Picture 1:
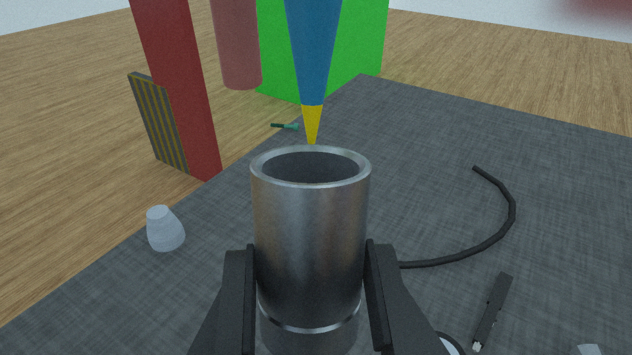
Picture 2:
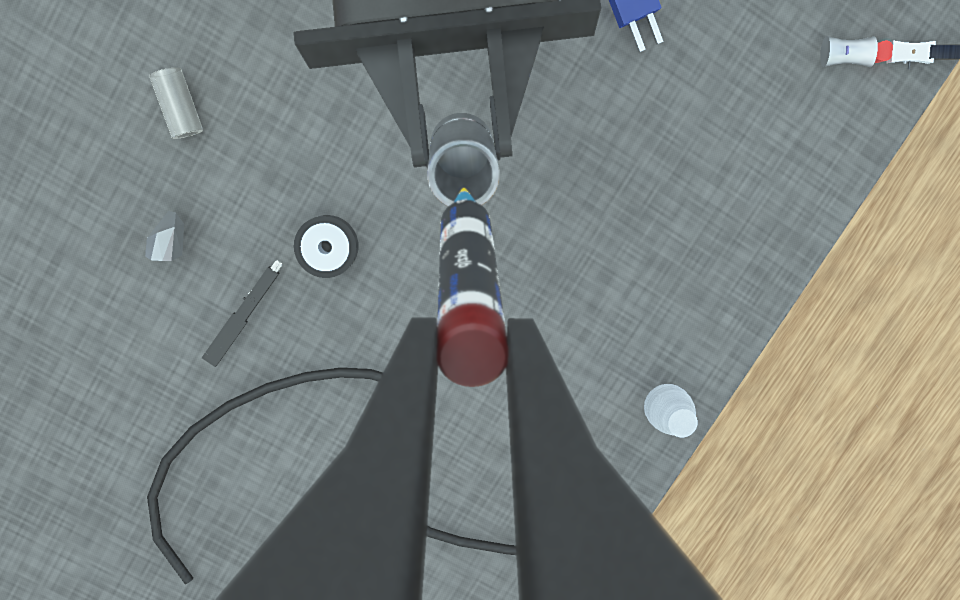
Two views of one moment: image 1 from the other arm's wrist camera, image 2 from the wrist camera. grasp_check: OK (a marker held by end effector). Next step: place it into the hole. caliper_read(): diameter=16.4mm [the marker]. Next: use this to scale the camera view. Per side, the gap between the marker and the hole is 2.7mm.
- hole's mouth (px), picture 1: (310, 161)
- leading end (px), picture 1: (311, 143)
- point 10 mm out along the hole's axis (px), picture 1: (311, 117)
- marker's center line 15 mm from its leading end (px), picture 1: (312, 76)
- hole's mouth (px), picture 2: (463, 176)
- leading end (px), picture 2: (463, 190)
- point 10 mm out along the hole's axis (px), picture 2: (464, 183)
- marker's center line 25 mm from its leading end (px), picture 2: (465, 212)
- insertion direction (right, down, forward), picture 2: [-0.04, -0.44, 0.90]
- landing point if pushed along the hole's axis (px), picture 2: (463, 187)
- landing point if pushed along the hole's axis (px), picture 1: (311, 155)

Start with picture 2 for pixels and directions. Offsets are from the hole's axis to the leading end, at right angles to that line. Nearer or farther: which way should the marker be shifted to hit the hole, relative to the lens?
Nearer

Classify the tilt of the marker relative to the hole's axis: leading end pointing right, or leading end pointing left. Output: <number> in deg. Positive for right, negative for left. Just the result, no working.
0.0

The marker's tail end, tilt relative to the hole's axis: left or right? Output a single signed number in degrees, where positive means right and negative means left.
0.0
